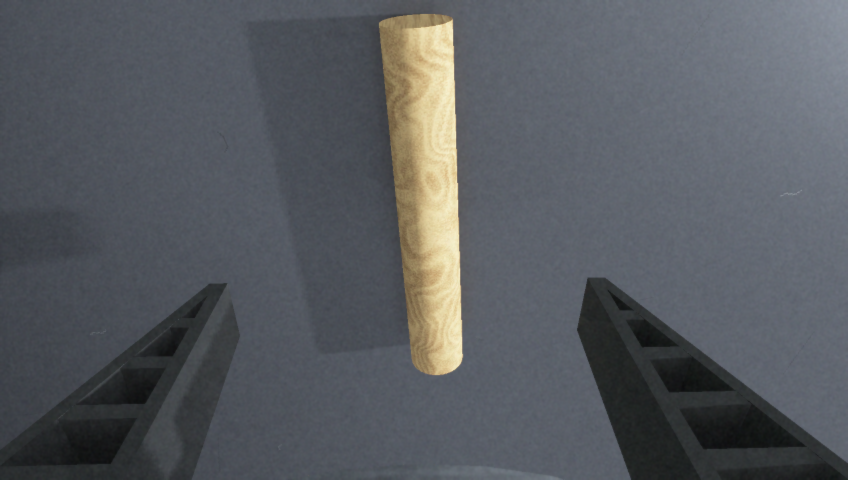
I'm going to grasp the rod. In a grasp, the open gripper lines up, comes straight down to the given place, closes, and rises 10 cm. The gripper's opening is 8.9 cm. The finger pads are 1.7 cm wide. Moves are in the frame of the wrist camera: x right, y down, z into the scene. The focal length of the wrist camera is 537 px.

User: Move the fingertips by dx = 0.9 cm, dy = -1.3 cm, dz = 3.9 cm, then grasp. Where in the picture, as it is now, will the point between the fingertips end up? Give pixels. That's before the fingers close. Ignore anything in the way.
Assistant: (439, 252)

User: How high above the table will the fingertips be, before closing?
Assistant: 2.7 cm

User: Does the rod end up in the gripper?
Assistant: No

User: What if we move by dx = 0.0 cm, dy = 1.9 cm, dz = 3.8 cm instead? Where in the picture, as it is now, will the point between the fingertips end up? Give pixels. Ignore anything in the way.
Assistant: (412, 352)

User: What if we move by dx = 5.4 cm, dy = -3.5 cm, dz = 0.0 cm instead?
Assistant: (618, 170)

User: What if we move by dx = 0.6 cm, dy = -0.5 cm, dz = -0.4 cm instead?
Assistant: (433, 288)

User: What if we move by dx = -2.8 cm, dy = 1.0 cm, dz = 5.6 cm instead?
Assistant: (336, 315)
